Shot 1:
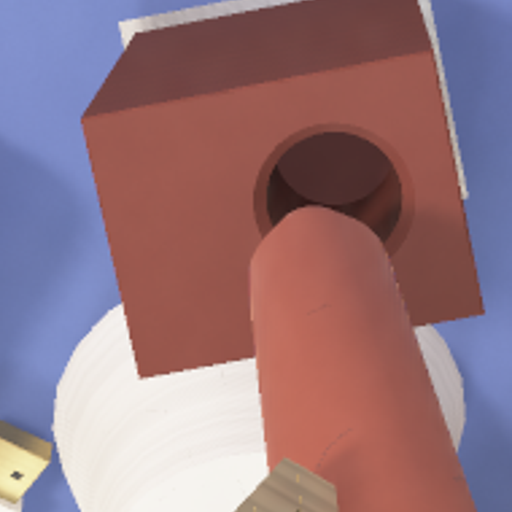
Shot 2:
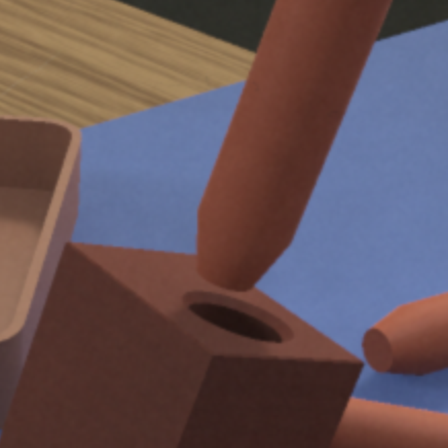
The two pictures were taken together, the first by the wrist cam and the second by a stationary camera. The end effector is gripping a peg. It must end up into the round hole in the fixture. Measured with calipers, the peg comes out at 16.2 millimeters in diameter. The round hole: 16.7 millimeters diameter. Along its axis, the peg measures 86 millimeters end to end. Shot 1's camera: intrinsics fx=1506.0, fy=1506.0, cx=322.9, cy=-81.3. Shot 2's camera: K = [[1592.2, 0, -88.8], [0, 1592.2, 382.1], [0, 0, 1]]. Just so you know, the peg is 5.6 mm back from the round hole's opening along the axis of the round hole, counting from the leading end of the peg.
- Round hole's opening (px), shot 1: [334, 202]
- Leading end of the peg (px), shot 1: [312, 246]
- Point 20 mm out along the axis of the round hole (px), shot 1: [334, 260]
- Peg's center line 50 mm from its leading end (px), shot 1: [364, 476]
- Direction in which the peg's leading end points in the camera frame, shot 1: [-0.10, -0.18, 0.98]
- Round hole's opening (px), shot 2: [237, 316]
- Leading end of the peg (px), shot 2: [224, 276]
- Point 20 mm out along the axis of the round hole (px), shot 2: [280, 205]
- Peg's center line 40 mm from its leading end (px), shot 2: [313, 51]
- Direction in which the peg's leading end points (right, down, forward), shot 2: [-0.25, 0.84, 0.49]
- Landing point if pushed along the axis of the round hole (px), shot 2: [212, 306]
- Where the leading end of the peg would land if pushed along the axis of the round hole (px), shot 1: [312, 230]
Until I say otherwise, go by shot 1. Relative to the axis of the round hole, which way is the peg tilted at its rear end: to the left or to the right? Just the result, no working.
Right
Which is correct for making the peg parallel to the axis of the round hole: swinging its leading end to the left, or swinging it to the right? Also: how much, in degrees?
Right, 5.9°
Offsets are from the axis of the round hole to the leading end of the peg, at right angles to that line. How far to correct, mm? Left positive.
-2.5 mm
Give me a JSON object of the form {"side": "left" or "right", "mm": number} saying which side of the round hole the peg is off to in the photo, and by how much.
{"side": "left", "mm": 2.5}
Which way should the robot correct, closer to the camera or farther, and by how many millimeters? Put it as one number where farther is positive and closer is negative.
-3.6 mm
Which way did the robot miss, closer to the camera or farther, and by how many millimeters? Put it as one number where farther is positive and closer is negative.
+3.6 mm
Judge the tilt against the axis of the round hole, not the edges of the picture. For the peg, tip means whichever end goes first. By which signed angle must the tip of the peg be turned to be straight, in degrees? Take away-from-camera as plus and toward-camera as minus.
+3.1°
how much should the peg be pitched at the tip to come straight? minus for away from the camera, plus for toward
-3.1°
